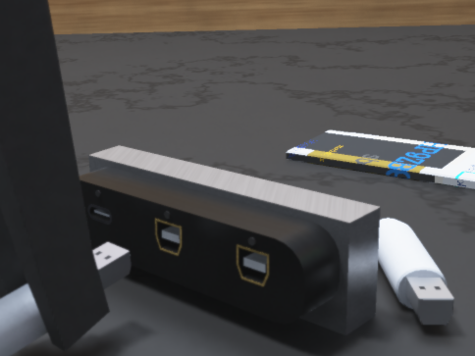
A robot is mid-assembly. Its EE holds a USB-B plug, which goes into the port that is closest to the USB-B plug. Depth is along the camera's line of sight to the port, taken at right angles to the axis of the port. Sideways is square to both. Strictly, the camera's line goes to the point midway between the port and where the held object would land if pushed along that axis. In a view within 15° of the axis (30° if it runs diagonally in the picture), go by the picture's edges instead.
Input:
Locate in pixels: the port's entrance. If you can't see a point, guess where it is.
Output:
x=168, y=237
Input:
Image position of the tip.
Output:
x=120, y=258
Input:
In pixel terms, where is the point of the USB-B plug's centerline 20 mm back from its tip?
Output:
x=63, y=292
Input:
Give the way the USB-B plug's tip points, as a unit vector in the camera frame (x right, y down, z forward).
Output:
[0.76, -0.35, 0.54]
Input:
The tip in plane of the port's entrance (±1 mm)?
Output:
No
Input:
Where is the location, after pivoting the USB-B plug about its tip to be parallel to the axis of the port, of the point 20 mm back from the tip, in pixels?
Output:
x=62, y=283
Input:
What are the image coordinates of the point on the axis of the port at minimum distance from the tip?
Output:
x=120, y=258
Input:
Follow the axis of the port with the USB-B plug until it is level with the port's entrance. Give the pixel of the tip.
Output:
x=168, y=237
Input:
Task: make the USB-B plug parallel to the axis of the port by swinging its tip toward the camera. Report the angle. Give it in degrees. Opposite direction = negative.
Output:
-4.0
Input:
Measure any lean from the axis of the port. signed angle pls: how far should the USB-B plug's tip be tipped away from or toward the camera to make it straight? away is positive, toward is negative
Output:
+4.0°
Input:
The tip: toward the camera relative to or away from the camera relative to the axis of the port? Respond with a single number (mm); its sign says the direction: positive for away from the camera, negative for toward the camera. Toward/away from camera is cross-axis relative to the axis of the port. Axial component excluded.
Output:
0.0
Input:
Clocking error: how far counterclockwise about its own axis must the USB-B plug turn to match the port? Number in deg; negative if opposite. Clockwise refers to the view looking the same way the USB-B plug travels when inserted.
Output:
+2.0
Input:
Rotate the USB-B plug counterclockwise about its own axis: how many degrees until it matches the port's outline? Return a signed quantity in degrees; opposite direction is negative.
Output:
+2.0
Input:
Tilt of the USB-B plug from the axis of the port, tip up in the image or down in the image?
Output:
Up
